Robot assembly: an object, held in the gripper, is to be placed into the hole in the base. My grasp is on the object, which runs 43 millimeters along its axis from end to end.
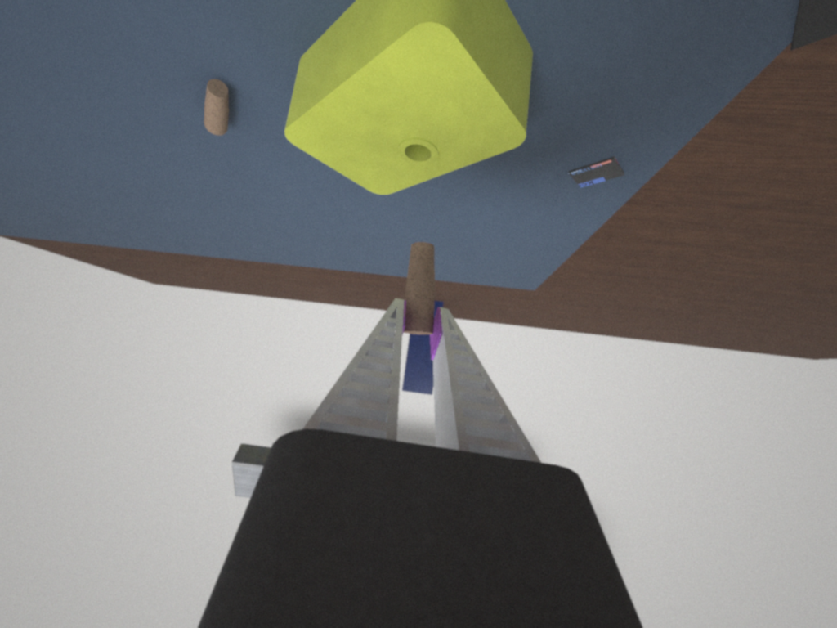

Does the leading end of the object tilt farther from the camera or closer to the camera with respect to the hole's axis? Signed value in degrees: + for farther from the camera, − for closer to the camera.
-1
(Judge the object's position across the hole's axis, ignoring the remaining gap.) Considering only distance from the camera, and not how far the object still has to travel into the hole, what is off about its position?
It is too close to the camera
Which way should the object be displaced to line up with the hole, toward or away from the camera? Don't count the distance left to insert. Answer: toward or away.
away
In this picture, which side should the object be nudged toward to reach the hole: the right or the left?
It should be nudged toward the left.
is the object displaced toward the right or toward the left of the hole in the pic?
toward the right
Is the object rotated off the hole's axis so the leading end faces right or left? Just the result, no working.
Left
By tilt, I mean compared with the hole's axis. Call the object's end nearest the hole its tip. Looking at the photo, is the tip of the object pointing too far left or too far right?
It's pointing too far left.
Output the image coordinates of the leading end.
(422,246)
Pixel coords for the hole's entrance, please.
(417,153)
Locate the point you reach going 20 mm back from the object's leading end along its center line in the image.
(420,285)
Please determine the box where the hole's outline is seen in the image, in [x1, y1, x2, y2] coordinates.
[404, 144, 431, 161]
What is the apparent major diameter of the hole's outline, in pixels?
27
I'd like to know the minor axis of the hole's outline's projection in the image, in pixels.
17
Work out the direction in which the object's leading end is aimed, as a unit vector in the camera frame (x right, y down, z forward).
[0.06, -0.99, 0.14]
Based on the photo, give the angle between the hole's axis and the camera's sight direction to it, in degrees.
56
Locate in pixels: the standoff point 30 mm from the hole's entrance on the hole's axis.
(410,203)
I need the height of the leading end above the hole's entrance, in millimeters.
57.6
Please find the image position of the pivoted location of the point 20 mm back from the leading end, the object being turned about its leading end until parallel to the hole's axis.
(417,285)
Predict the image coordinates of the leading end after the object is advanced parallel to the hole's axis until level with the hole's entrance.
(436,141)
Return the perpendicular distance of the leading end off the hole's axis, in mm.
15.1
